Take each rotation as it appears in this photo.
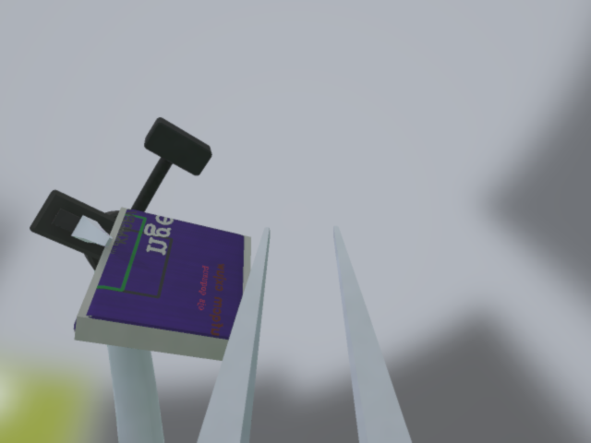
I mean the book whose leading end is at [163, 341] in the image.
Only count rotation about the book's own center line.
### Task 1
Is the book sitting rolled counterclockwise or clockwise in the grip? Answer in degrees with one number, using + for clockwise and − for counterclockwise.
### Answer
-19
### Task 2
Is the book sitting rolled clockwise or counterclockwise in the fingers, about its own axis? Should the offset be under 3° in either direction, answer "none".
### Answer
Counterclockwise
